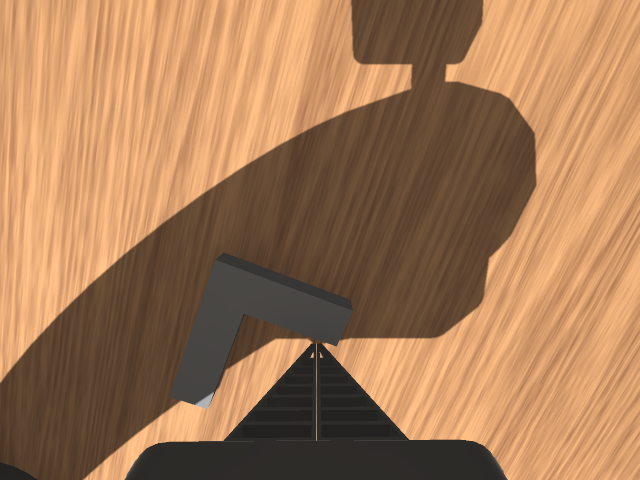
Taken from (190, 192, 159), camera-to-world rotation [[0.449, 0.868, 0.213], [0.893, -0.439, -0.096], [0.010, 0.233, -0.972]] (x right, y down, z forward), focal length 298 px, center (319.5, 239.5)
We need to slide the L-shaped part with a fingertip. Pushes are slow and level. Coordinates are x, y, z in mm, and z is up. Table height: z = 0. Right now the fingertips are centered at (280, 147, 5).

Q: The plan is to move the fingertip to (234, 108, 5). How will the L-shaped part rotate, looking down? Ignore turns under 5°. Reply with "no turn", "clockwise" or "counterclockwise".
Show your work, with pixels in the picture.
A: The push goes from (316, 347) to (219, 311).
In the picture, it goes mostly left.
The center of mass is at (246, 322).
The push's line passes through the center of mass.
Pushing left, through the center of mass, slides it with almost no turn.
Answer: no turn

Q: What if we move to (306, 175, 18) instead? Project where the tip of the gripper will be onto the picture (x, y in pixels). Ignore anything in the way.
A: (384, 377)
